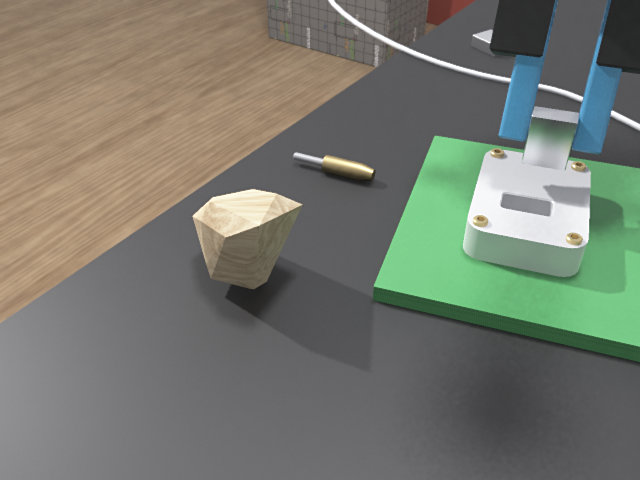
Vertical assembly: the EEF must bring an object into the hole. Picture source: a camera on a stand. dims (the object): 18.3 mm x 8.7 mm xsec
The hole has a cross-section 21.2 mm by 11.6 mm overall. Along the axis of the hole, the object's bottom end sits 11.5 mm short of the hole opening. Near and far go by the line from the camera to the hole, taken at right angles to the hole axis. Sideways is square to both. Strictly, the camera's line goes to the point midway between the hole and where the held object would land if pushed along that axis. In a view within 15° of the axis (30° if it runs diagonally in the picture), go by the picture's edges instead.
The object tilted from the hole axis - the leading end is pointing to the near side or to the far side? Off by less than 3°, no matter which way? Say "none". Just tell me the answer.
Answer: none
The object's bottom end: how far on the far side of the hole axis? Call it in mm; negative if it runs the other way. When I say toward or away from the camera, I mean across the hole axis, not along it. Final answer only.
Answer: 17
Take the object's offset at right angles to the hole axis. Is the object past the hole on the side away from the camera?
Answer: Yes
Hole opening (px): [527, 203]
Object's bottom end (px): [543, 162]
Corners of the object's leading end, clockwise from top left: [523, 153], [566, 160], [565, 171], [520, 163]
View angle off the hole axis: 56°
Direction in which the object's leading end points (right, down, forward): [0.02, 0.76, 0.65]
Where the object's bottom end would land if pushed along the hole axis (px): [538, 184]
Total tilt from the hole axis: 2°
